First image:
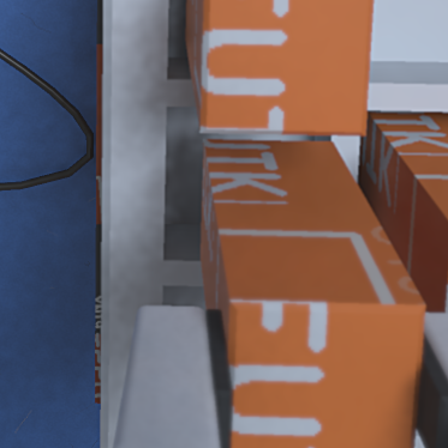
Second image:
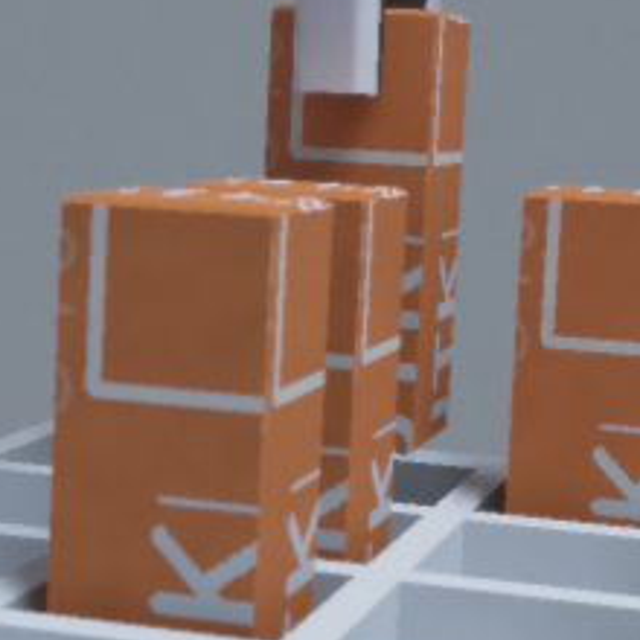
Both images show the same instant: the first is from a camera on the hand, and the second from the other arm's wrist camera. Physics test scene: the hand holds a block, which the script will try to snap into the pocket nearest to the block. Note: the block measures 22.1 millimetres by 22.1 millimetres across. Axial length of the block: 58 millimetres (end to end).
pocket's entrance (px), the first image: [246, 186]
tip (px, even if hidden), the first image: [265, 199]
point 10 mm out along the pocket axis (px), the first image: [252, 208]
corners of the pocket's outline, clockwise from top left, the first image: [166, 106], [333, 109], [324, 264], [163, 260]
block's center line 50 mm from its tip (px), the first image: [311, 354]
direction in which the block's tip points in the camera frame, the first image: [0.03, -0.19, 0.98]
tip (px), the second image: [352, 435]
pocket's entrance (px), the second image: [354, 476]
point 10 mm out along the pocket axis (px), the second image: [357, 405]
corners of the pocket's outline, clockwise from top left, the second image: [219, 484], [284, 448], [478, 468], [433, 507]
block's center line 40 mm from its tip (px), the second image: [367, 146]
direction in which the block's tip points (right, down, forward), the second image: [-0.05, 0.99, 0.09]
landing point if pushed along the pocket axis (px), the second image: [350, 479]
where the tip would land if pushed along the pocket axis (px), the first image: [261, 185]

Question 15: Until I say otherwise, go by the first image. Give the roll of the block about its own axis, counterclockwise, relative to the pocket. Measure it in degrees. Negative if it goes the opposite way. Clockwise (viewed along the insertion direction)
0.0

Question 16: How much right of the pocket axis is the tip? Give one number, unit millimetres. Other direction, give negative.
2.6

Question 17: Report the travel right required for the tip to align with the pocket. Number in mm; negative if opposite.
-2.6

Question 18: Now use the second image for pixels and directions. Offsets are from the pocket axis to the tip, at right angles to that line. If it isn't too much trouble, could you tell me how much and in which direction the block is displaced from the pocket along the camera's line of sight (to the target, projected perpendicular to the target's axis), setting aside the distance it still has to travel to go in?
2.6 mm toward the camera

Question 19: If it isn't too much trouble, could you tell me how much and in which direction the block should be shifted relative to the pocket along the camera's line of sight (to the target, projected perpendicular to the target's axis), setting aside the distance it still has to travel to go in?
2.6 mm away from the camera
